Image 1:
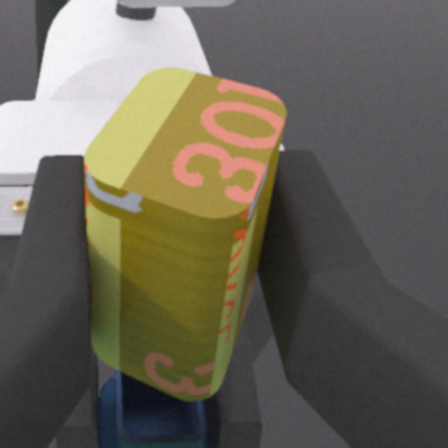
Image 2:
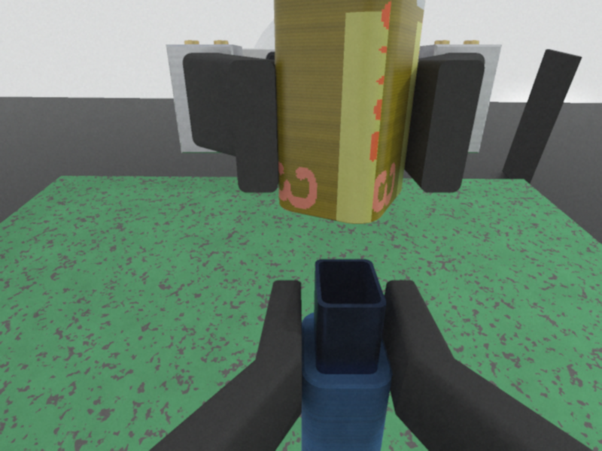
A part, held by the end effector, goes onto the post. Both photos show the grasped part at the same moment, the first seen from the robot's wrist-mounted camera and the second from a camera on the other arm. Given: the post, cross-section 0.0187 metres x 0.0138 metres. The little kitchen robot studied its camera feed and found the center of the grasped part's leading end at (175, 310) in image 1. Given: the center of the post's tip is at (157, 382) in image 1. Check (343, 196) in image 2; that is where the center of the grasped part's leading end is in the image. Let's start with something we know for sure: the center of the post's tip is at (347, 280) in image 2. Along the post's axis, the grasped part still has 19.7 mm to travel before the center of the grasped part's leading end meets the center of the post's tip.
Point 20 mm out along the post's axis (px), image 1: (162, 308)
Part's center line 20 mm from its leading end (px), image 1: (182, 217)
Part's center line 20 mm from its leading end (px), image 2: (349, 87)
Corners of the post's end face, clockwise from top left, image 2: (314, 258), (371, 258), (388, 307), (317, 307)
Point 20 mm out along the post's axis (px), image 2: (353, 195)
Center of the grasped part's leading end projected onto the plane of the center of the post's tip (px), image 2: (338, 279)
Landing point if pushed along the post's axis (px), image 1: (169, 383)
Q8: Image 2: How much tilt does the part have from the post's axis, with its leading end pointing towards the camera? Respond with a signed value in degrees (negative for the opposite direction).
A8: 0.4
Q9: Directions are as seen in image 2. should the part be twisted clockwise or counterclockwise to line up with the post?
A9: counterclockwise
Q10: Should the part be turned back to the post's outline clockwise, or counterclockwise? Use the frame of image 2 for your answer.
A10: counterclockwise
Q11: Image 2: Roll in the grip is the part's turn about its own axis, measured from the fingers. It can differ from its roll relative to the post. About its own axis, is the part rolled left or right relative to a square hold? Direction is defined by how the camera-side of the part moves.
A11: Left
